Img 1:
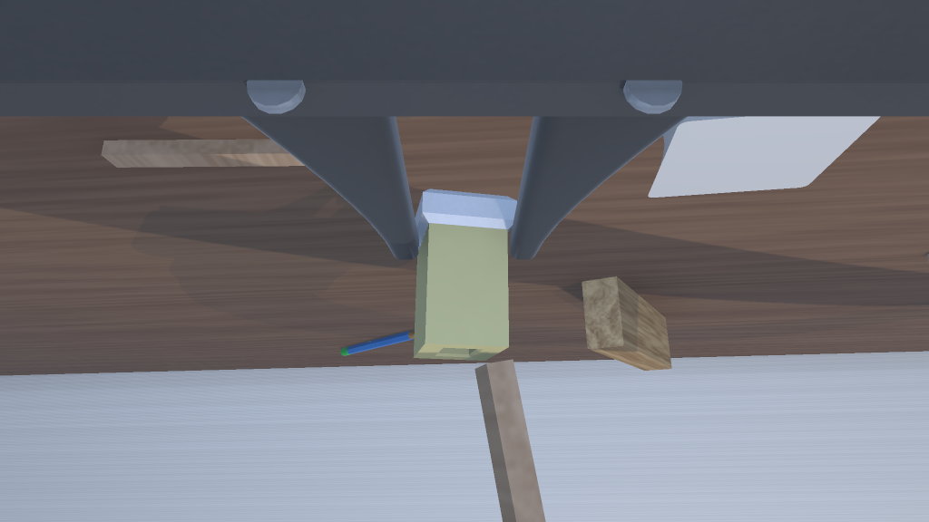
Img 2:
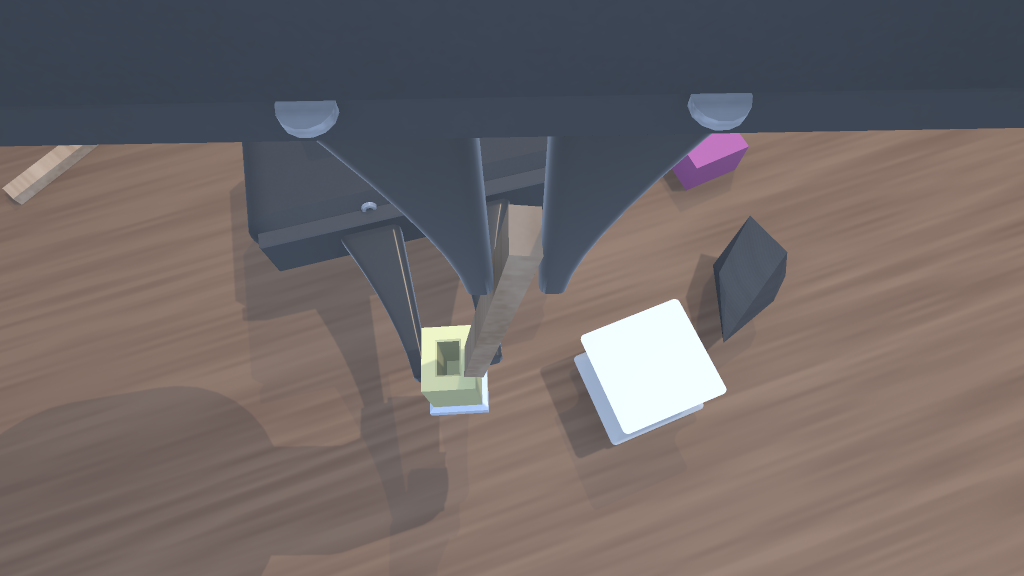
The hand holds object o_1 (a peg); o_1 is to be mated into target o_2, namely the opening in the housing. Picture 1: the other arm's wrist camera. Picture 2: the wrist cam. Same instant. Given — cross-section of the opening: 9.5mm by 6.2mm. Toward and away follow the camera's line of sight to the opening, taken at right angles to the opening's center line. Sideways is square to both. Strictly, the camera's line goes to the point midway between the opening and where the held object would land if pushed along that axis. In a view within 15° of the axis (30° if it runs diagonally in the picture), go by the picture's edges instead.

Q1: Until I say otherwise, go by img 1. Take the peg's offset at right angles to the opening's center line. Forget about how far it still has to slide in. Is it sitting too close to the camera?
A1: No

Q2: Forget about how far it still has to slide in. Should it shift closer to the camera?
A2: Yes

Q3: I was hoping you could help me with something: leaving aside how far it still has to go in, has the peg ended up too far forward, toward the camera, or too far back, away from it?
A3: back

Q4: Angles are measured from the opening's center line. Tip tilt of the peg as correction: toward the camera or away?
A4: As correction, the tip should be tilted 3° away from the camera.

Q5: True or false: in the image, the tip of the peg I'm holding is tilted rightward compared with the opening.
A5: False

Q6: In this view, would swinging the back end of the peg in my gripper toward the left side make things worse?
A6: No

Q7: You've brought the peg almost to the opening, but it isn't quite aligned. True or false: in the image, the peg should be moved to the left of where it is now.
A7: True

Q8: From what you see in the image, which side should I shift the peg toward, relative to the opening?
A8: The left
